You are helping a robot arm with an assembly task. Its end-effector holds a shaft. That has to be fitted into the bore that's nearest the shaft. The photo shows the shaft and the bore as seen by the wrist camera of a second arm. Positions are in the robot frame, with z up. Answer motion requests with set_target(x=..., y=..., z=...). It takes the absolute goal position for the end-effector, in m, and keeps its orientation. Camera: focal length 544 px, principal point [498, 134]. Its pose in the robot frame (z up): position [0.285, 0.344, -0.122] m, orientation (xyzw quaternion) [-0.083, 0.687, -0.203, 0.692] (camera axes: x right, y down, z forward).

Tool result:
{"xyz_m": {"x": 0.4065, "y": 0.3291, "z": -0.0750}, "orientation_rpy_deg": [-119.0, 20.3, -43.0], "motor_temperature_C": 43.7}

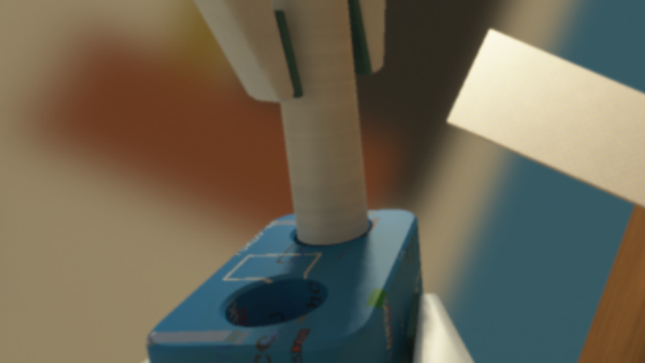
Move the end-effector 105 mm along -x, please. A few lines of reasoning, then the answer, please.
Now at {"x": 0.4065, "y": 0.3291, "z": -0.0750}
Move by {"x": -0.1050, "y": 0.0000, "z": 0.0000}
x: 0.4065 - 0.1050 = 0.3015
y: 0.3291 + 0.0000 = 0.3291
z: -0.0750 + 0.0000 = -0.0750
Final answer: set_target(x=0.3015, y=0.3291, z=-0.0750)
